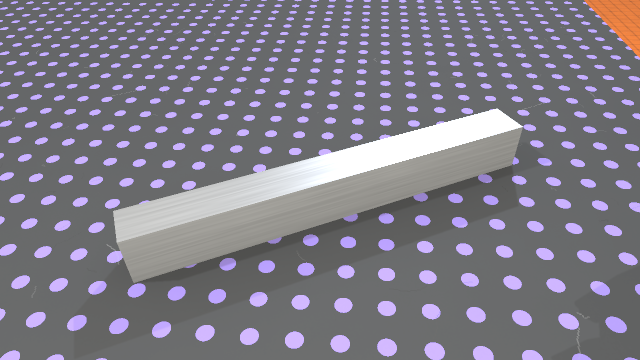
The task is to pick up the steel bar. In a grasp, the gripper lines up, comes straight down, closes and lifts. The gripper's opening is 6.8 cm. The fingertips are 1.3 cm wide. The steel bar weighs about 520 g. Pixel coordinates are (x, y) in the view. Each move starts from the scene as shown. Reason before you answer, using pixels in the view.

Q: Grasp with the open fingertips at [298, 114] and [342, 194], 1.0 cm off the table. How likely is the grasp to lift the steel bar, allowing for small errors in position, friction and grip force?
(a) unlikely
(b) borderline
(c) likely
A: Way in: a finger hits the steel bar at [331, 183].
Answer: a

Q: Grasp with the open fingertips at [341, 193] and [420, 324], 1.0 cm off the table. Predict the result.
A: Way in: a finger hits the steel bar at [356, 166].
Answer: A finger hits the steel bar on the way in.
